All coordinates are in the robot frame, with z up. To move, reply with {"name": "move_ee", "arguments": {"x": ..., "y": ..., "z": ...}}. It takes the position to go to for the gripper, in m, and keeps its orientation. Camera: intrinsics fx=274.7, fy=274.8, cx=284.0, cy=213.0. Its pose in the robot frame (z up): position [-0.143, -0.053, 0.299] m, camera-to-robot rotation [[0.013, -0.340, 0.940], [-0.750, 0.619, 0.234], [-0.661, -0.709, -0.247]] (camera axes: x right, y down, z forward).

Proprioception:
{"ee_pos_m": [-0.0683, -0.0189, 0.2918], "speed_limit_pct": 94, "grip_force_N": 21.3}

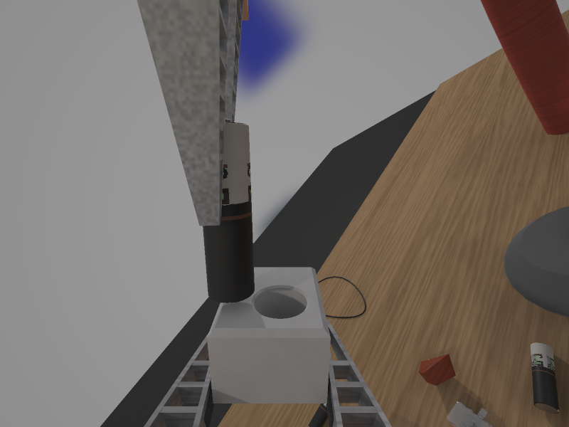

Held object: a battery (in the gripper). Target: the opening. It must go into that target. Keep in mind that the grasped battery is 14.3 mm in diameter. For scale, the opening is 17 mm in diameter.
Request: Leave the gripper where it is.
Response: {"name": "move_ee", "arguments": {"x": -0.0683, "y": -0.0189, "z": 0.2918}}

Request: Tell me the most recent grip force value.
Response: 21.3 N

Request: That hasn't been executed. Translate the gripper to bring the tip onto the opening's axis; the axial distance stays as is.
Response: {"name": "move_ee", "arguments": {"x": -0.0674, "y": -0.0303, "z": 0.2817}}
